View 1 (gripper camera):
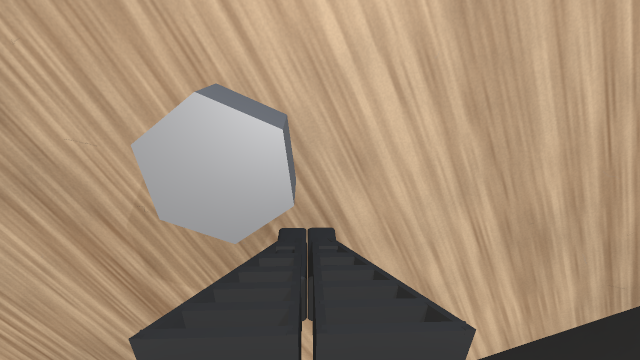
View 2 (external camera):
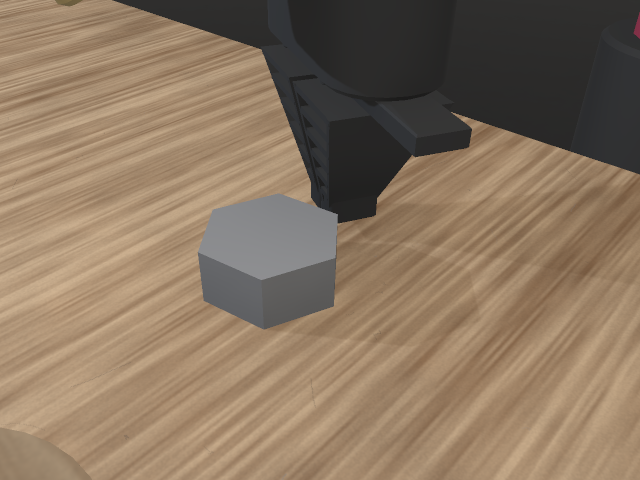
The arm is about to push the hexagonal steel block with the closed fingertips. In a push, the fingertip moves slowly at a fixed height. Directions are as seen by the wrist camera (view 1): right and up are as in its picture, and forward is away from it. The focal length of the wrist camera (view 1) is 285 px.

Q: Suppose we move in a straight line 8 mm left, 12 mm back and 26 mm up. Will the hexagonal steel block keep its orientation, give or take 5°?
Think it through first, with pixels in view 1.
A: The push goes from (307, 247) to (282, 177).
In view 1, it goes mostly up.
The center of mass is at (225, 164). Projected to the push's height, it's at (228, 160).
The push's line passes right of the center of mass.
Pushing up, right of the center of mass, turns it counterclockwise.
Answer: No.
